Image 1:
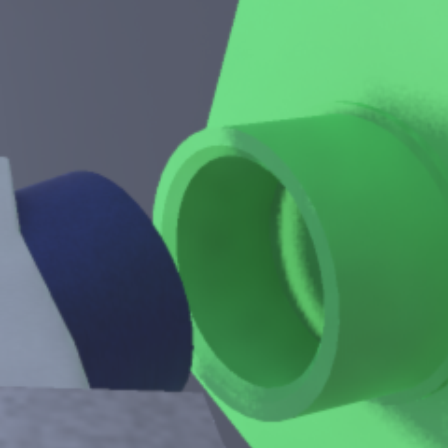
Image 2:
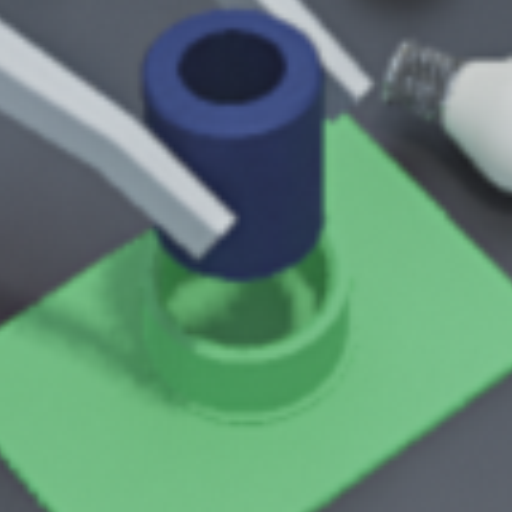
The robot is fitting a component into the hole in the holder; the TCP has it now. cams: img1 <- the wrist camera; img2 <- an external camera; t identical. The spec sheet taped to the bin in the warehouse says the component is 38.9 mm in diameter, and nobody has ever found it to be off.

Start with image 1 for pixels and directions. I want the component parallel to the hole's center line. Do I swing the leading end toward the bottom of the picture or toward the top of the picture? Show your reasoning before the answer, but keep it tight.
Leading end at [110, 287]
10 mm back along its center line: [58, 307]
If it were straight, that would be at [54, 297]
The difference has a component of 11.2 px toward the bottom of the picture
At about 6.55 px/mm, that's 11.2 / 6.55 = 1.7 mm
Its rear end leans asin(1.7 / 10) = 10° that way, so its leading end points toward the top of the picture
So: down

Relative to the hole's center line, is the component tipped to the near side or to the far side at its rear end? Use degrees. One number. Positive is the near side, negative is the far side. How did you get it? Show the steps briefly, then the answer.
If it were straight, the component would be seen about 61° from end-on
It's seen about 59° from end-on
Its rear end leans 61 - 59 = 2° to the near side, so its leading end points to the far side
So: 2

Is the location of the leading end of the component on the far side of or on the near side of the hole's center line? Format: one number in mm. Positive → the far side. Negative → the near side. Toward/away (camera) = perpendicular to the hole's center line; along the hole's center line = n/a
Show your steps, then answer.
Image 1: leading end at [110, 287], hole at [233, 271]
Image 2: leading end at [239, 217], hole at [244, 270]
Let g be the gap along the axis, d the offset away from image 1's camera, and s the offset downward in image 1
s ≈ -1.0 mm
In image 1 it looks 19.2 mm out along the axis: 0.82 g + 0.58 d = 19.2
In image 2 it looks -0.8 mm across the axis (right is positive): 0.99 d + 0.17 s = -0.8
Solving: g = 23.9 mm, d = -0.6 mm
So: -0.6
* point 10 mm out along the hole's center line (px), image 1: [183, 280]
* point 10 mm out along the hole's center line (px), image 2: [244, 247]
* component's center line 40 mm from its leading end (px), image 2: [233, 88]
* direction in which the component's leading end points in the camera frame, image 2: [0.03, 0.65, 0.76]
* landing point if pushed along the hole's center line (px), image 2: [241, 273]
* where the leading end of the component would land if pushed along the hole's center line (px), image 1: [233, 265]

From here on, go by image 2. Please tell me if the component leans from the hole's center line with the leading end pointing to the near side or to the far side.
near side
